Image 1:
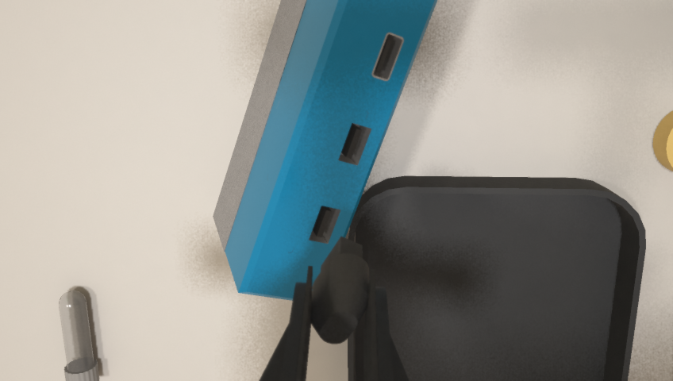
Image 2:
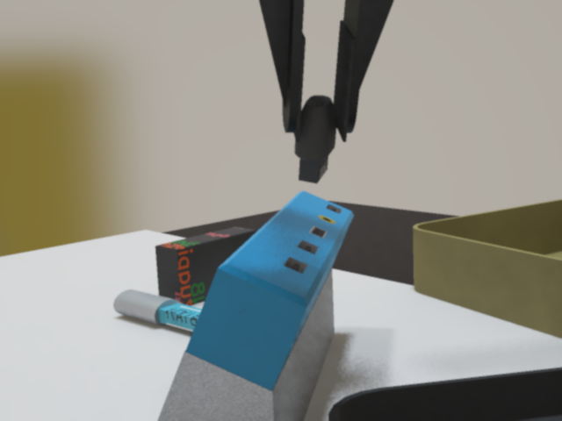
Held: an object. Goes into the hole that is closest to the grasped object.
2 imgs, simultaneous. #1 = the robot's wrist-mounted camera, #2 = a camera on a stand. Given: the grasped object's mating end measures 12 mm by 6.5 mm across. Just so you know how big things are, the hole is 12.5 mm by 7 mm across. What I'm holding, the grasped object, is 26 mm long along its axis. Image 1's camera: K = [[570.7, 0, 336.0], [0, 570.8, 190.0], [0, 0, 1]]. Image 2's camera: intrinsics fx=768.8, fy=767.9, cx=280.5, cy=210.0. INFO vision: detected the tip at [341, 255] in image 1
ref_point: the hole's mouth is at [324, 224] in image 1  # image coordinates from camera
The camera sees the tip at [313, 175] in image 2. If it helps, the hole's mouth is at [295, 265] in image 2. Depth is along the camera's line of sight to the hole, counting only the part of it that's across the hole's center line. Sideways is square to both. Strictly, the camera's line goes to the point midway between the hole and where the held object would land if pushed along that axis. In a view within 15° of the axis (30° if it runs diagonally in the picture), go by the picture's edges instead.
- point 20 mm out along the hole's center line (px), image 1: [345, 254]
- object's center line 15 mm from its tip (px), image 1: [339, 294]
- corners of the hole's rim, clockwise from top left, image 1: [321, 205], [340, 209], [327, 243], [308, 240]
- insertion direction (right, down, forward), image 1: [-0.32, -0.37, 0.87]
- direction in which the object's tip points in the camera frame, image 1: [0.03, -0.56, 0.83]
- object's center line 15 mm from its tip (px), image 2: [316, 133]
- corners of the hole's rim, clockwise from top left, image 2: [289, 256], [308, 264], [302, 273], [283, 265]
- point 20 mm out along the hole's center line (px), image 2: [318, 211]
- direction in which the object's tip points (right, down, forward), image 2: [-0.05, 0.88, 0.47]
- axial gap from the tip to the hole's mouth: 29.9 mm
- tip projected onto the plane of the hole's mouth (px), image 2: [280, 255]
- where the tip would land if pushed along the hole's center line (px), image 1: [310, 210]
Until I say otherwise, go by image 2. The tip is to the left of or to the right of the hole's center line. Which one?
left
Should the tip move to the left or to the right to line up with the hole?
right
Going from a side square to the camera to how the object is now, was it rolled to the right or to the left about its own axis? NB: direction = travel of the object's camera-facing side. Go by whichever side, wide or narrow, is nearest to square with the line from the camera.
left
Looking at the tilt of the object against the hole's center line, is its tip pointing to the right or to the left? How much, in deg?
16° right
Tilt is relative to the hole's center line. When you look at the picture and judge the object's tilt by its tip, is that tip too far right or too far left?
The tip is too far right.
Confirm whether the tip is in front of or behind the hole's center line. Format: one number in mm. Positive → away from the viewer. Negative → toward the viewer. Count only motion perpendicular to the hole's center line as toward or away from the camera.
4.2
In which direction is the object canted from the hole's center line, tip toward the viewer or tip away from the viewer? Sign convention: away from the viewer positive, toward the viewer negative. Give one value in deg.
17
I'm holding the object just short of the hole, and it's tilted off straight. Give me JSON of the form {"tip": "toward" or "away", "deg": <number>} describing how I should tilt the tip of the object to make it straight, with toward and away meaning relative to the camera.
{"tip": "toward", "deg": 17}
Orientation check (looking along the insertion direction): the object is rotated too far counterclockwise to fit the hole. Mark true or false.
False
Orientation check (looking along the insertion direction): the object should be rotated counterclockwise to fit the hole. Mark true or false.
True
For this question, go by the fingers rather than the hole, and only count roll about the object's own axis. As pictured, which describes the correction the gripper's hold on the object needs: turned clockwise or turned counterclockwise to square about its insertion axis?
It needs to be turned counterclockwise.
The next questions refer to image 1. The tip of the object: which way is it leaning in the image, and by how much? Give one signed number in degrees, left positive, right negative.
-23°
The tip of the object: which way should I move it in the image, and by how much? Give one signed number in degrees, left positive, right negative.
23°
